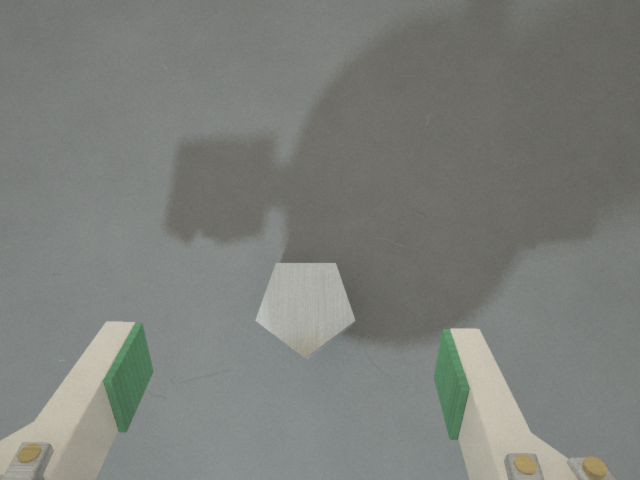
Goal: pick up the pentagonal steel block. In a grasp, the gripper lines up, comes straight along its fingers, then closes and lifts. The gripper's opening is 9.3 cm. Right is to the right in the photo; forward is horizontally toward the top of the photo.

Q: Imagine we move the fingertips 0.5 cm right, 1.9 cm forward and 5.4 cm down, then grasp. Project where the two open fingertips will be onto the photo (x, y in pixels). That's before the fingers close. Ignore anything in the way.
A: [207, 307] and [417, 312]

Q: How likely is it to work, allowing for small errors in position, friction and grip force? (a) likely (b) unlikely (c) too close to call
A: a

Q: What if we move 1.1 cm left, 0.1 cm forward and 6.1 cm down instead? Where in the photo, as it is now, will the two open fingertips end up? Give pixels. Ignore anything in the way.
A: [172, 350] and [379, 354]

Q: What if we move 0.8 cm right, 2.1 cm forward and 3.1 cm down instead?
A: [201, 297] and [435, 301]

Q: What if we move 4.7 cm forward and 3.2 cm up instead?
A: [123, 173] and [453, 178]

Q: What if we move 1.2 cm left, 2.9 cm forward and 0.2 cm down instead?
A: [124, 259] and [395, 264]

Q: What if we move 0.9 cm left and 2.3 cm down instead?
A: [146, 350] and [397, 355]

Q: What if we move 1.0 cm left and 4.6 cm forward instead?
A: [133, 211] and [399, 215]

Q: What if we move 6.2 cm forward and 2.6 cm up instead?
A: [137, 135] and [444, 139]

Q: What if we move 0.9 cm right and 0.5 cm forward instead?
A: [177, 331] and [463, 337]
